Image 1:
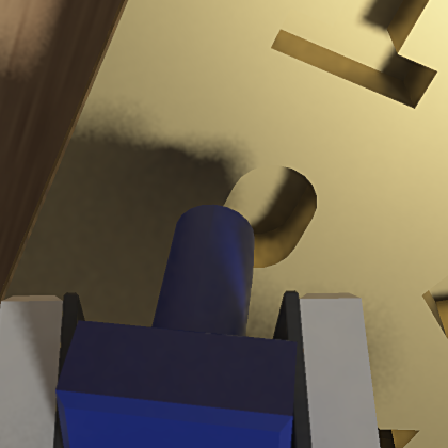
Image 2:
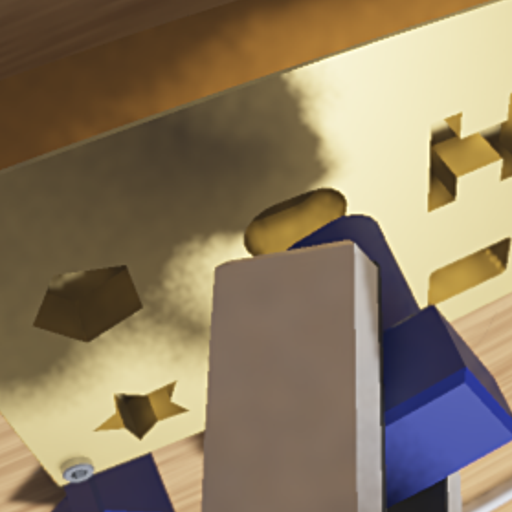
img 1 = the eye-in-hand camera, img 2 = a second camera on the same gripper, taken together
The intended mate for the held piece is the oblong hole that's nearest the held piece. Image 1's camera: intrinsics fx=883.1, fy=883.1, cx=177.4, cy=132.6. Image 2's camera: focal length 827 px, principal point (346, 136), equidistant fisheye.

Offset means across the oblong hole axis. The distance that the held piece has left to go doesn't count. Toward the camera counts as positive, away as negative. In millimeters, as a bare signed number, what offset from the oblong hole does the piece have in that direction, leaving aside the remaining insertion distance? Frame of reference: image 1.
3
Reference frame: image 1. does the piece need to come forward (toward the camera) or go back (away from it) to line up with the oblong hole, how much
back, 3 mm
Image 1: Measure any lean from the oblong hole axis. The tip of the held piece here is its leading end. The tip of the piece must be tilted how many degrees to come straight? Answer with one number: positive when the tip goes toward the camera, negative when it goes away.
-7°
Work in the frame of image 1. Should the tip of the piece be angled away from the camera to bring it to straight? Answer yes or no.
yes
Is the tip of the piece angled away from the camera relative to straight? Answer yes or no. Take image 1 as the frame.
no
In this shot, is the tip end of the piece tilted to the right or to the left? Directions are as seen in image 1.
It's tilted to the right.
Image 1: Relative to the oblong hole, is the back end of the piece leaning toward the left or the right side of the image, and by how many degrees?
Toward the left side, 6 degrees
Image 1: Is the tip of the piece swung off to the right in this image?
Yes.
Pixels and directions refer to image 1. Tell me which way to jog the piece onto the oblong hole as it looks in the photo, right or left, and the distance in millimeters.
Right, 7 millimeters
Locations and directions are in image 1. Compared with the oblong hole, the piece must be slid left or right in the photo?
Right
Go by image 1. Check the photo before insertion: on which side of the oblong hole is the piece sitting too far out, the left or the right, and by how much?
The left, 7 mm
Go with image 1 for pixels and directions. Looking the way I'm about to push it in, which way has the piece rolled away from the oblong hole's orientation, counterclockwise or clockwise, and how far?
Counterclockwise, 24°.
